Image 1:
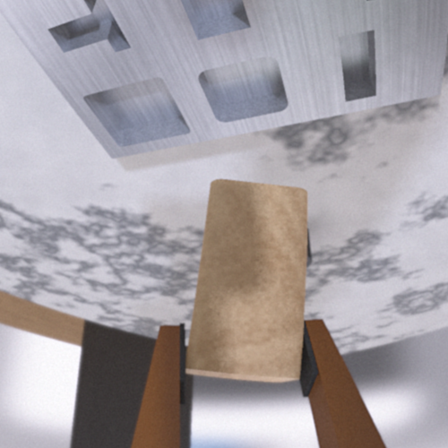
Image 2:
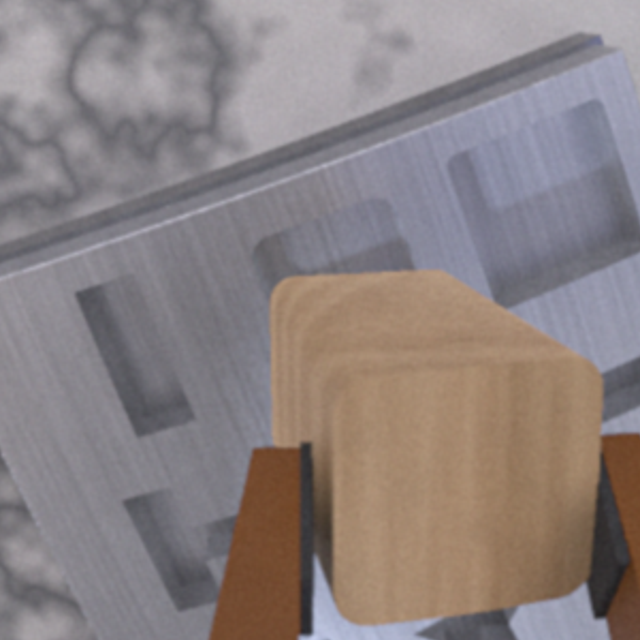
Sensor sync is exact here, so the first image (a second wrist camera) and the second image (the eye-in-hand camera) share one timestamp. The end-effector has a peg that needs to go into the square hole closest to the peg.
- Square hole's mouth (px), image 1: (245, 91)
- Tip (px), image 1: (254, 204)
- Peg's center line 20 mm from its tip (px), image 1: (249, 270)
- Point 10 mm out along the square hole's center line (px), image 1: (246, 112)
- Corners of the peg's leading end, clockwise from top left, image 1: (210, 177), (310, 188), (289, 226), (206, 217)
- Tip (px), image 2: (365, 365)
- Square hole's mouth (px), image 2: (343, 286)
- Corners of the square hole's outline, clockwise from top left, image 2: (245, 243), (389, 190), (438, 325), (298, 377)
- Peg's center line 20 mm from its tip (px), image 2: (399, 407)
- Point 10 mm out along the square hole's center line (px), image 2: (348, 302)
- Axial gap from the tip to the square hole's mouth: 45 mm
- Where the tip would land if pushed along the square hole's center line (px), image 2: (340, 278)
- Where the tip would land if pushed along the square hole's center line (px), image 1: (246, 94)
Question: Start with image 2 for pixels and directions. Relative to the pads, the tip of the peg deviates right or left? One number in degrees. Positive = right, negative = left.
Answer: -8
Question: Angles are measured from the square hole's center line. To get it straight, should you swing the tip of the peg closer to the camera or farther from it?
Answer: closer
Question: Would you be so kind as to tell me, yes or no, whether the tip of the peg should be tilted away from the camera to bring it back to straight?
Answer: No
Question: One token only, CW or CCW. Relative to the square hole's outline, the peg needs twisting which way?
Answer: CCW
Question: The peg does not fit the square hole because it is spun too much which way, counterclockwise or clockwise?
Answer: clockwise
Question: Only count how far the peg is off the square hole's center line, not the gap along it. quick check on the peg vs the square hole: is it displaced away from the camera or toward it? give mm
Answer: toward the camera, 2 mm
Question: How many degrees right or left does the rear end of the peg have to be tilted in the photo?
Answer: 7° left.
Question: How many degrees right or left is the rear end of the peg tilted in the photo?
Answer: 7° right.
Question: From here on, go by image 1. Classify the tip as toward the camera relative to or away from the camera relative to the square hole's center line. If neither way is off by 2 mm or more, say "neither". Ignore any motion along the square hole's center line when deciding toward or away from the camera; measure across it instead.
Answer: neither
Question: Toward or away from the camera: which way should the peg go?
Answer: Toward the camera
